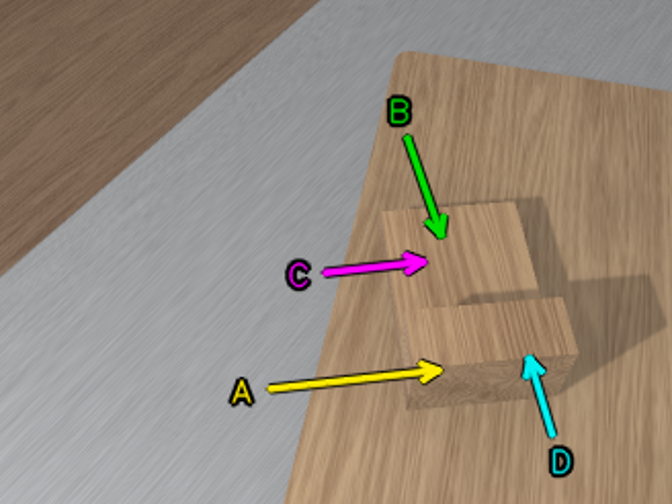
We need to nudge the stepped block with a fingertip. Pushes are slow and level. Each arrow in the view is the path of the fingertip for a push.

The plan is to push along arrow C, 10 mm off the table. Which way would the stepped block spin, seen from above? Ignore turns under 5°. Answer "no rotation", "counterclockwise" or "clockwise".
clockwise

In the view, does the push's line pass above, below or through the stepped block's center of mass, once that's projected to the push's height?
Above it

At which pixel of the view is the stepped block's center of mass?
(470, 313)

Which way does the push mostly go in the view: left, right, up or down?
right

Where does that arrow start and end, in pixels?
From (325, 272) to (422, 261)
